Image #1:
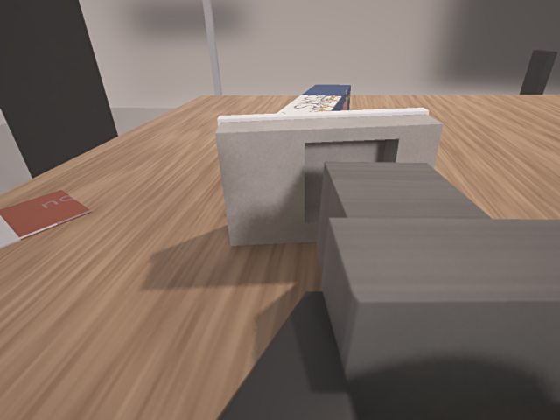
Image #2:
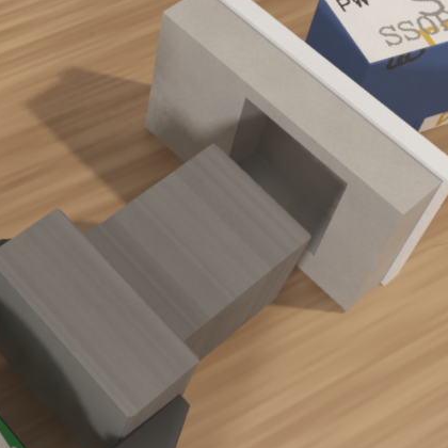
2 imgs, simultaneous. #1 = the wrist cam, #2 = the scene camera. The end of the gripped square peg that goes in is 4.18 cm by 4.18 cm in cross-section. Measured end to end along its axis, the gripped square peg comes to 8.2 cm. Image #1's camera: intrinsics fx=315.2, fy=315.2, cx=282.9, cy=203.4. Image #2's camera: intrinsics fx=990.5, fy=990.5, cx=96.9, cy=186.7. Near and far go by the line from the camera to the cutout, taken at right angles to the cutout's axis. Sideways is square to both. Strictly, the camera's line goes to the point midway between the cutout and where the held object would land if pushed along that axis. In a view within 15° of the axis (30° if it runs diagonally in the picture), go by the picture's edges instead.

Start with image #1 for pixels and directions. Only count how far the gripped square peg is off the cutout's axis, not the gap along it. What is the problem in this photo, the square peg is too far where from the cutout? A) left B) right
B
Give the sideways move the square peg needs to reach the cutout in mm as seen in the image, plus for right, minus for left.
-2.6 mm
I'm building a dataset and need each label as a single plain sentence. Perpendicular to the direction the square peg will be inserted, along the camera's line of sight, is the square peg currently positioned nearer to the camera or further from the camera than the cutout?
It is positioned further from the camera.
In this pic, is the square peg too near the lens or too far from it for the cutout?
Too far
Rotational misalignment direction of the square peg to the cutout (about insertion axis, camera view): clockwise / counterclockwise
clockwise
